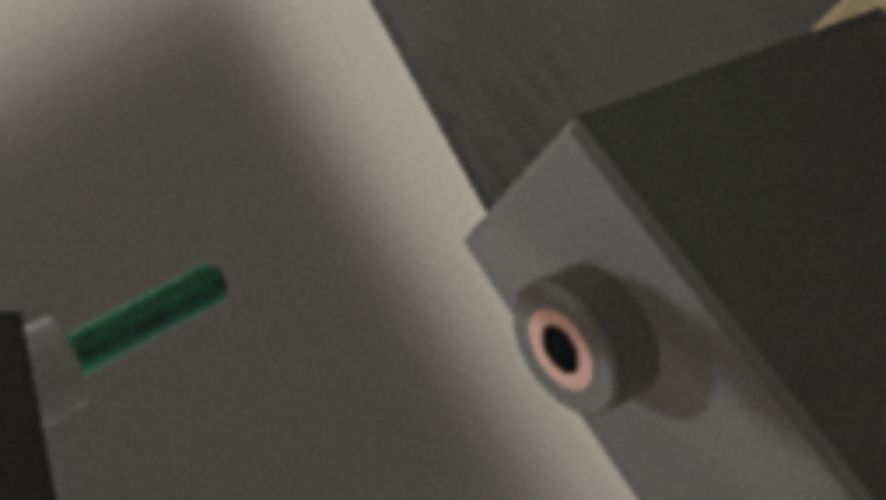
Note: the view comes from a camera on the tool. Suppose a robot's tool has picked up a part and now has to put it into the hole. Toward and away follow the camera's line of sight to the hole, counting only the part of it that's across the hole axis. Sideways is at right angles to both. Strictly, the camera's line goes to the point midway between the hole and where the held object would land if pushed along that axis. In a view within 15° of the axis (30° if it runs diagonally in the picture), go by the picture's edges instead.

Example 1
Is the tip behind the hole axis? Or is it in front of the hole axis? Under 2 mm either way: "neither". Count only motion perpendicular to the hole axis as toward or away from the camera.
Behind
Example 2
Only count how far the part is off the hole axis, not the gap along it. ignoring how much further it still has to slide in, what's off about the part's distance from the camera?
it's too far
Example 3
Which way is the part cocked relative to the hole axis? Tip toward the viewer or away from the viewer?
Toward
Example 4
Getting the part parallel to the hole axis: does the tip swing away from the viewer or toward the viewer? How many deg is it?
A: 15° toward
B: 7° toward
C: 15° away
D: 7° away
D
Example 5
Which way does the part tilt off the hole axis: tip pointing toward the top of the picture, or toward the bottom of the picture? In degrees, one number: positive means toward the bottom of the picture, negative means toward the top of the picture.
-6
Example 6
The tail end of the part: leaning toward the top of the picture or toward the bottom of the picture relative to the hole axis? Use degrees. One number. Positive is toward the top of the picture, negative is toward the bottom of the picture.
-6
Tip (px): (219, 279)
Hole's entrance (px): (560, 349)
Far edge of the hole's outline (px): (545, 353)
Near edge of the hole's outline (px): (575, 344)
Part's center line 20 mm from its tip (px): (47, 369)
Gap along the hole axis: 19.1 mm
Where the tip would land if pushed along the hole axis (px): (366, 224)
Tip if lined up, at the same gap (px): (398, 423)
